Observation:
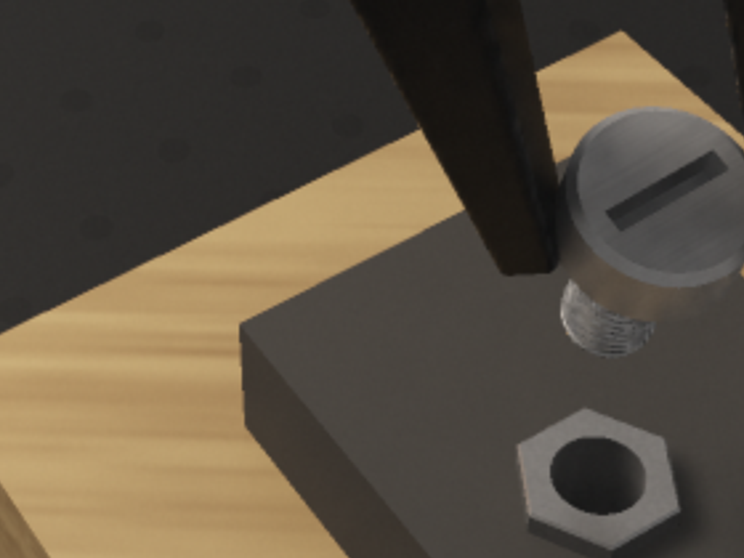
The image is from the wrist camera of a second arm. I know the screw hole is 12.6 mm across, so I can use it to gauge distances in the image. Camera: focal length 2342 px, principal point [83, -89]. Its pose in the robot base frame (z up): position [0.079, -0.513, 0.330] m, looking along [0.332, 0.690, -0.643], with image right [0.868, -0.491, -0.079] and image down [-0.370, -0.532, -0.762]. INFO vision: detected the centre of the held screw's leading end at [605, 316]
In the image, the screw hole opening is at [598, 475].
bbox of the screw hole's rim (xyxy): [550, 436, 646, 514]
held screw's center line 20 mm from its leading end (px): [637, 252]
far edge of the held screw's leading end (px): [611, 275]
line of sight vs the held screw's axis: 25°
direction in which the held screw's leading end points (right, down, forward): [0.00, 0.53, 0.85]
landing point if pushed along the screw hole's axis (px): [594, 435]
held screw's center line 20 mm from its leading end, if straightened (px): [616, 209]
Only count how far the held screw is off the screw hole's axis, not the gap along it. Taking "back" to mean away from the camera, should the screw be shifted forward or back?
forward
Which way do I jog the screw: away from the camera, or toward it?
toward
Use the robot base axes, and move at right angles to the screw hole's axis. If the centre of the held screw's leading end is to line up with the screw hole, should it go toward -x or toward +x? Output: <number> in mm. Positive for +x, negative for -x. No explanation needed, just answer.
-3.6
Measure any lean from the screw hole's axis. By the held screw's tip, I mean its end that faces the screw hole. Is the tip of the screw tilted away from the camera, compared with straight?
Yes
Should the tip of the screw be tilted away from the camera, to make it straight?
No
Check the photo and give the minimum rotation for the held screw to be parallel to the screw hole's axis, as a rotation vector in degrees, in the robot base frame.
[-18, 5, 0]
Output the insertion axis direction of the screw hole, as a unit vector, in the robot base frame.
[0.00, 0.00, -1.00]
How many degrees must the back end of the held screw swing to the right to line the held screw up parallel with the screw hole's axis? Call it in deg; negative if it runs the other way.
-8
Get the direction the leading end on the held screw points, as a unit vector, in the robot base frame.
[0.09, 0.30, -0.95]
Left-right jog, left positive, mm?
-1.0 mm
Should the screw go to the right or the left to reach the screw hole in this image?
The right
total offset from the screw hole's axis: 6.4 mm
